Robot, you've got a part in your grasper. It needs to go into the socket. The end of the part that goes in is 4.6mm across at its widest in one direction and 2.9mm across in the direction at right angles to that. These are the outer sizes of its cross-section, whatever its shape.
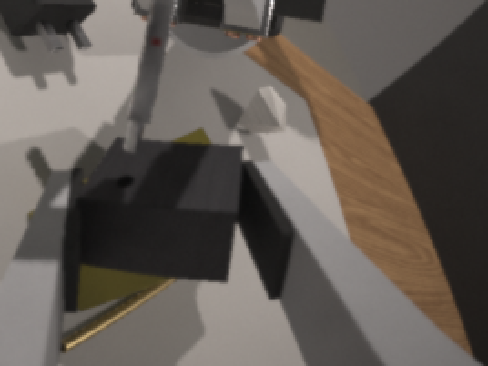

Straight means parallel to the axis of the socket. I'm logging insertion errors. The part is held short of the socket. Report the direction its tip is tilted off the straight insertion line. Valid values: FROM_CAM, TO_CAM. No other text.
TO_CAM

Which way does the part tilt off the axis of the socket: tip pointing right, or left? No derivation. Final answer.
Left

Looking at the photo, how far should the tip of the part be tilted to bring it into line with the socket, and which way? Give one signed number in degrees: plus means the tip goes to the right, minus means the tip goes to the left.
12°

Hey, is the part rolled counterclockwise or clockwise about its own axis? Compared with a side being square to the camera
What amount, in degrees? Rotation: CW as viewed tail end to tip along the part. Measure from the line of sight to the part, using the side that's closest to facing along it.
Unclear from this view: somewhere between 1° clockwise and 33° counterclockwise. I'd look again from closer, or from another side.

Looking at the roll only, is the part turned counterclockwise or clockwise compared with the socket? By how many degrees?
Can't tell exactly from this view: somewhere between 1° clockwise and 33° counterclockwise. A closer look or another angle would help.

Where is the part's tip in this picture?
(131,149)

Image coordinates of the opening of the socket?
(125,181)

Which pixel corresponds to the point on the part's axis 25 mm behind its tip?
(160,17)

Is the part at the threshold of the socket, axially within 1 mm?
No

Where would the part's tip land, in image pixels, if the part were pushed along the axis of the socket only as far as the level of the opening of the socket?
(130,178)
